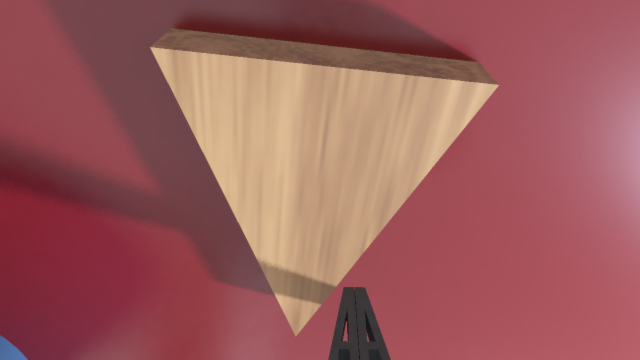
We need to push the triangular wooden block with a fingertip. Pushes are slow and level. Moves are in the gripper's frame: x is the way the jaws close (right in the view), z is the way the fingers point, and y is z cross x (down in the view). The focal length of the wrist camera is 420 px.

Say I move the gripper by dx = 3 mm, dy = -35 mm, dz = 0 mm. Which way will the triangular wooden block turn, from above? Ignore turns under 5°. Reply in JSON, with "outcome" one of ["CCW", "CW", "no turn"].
{"outcome": "no turn"}
